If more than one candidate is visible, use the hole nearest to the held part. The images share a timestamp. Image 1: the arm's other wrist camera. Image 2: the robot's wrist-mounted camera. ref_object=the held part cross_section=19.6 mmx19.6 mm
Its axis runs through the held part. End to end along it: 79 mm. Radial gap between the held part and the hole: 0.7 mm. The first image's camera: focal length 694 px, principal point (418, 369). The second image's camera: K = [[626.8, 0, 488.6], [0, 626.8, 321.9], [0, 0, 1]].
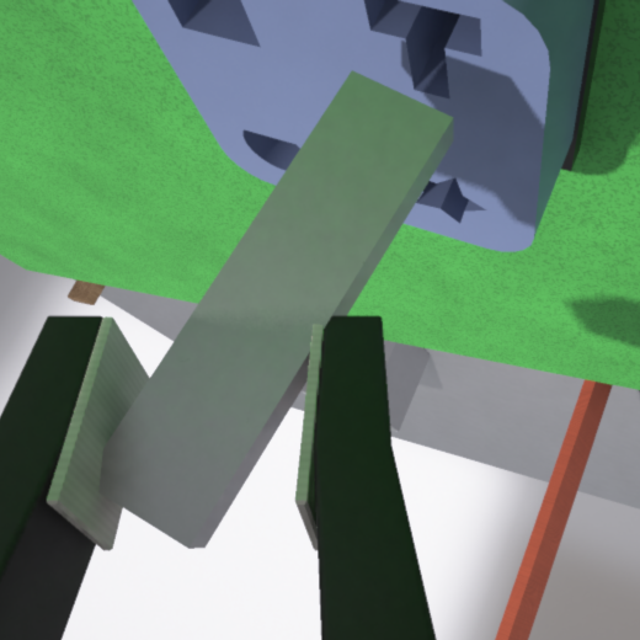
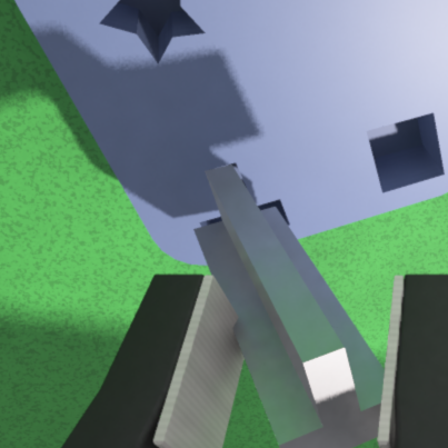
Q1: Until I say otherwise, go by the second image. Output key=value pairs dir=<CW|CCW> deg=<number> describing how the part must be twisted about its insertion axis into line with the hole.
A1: dir=CCW deg=5
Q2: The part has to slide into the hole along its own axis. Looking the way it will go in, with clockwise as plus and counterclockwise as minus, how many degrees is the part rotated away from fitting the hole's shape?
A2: +5°
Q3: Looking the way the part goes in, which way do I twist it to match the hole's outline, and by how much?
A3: Counterclockwise, 5°
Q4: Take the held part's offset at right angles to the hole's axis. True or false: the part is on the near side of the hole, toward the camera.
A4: True
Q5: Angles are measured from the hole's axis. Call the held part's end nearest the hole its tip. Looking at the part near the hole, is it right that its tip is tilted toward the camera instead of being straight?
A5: No
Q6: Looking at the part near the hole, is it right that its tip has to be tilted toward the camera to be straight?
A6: Yes
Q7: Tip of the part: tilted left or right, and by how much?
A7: Left by 7°
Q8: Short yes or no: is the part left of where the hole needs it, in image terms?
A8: Yes
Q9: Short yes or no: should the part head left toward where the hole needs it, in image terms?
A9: No
